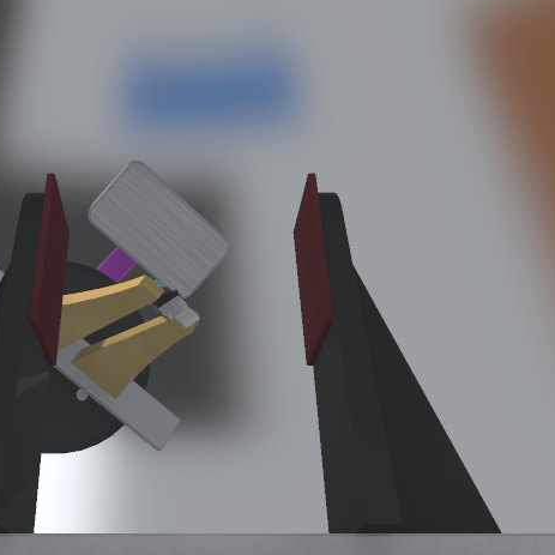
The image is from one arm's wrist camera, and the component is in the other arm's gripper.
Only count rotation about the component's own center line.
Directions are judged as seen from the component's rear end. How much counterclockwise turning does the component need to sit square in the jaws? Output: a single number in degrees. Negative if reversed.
-17
